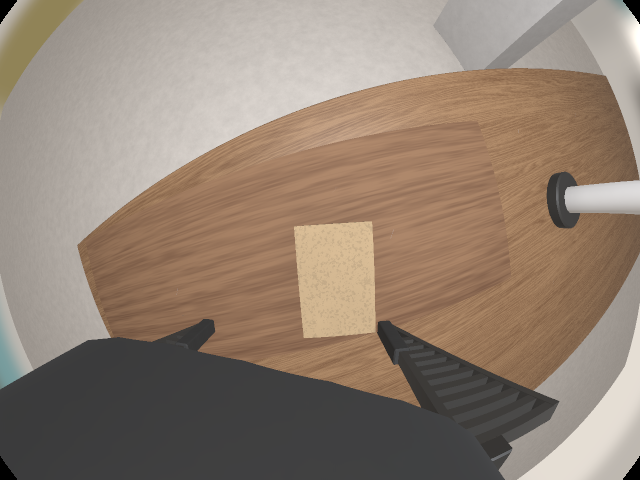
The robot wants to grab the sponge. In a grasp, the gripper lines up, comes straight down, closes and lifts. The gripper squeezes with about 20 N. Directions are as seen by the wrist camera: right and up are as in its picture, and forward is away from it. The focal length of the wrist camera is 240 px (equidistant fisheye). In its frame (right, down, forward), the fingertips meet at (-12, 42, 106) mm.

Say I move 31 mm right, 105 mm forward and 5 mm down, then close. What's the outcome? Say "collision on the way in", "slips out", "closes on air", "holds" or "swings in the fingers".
closes on air

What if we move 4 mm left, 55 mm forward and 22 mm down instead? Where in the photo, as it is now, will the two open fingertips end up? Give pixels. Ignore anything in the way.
(243, 328) and (352, 329)

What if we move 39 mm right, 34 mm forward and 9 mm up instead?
(298, 295) and (424, 290)

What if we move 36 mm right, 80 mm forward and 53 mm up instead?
(299, 226) and (398, 225)

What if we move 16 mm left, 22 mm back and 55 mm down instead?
(187, 428) and (343, 444)
